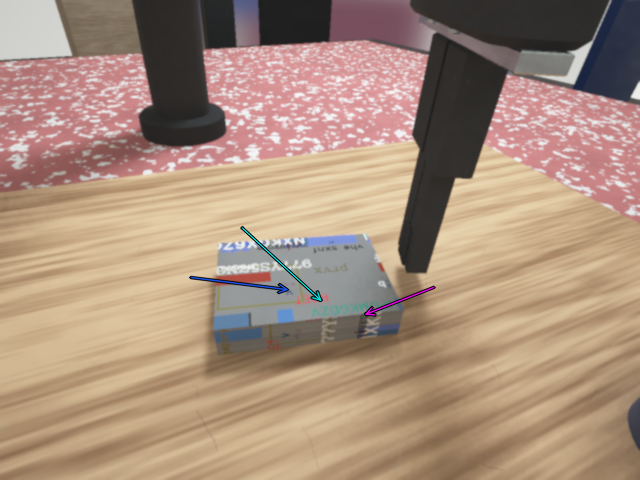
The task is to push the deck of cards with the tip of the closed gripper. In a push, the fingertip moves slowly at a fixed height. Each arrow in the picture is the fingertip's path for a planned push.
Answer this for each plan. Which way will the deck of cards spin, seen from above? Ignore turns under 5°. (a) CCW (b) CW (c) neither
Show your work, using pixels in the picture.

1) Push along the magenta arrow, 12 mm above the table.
Center of mass: (302, 285)
Path: (433, 287) to (366, 314)
Looking along the push, its line passes 35 mm left of the center of mass.
Pushing on the left turns it clockwise.
Answer: b
